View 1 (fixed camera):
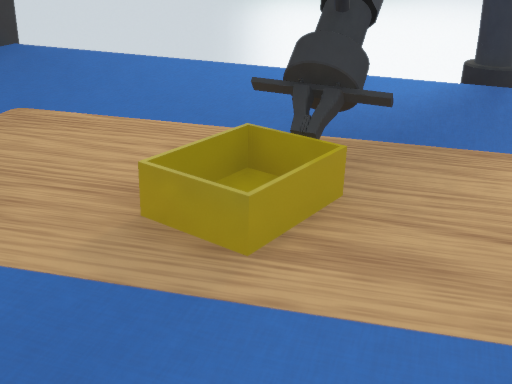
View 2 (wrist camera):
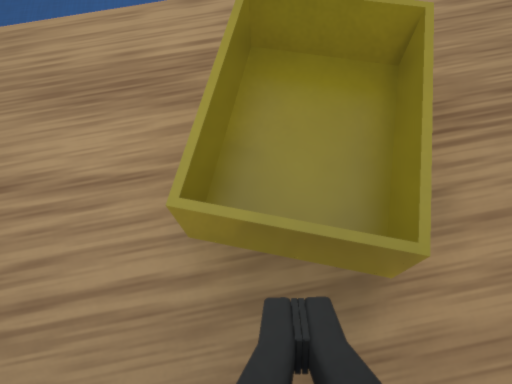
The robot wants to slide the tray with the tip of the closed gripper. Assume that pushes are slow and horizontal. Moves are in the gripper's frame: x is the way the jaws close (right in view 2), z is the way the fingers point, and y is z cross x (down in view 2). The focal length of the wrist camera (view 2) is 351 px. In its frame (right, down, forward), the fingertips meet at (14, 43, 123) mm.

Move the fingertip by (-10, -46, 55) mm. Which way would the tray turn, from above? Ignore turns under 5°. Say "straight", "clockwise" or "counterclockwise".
clockwise

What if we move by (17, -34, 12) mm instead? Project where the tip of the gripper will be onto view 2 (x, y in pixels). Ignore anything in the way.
(345, 211)

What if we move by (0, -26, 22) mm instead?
(293, 218)

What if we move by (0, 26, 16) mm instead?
(292, 331)
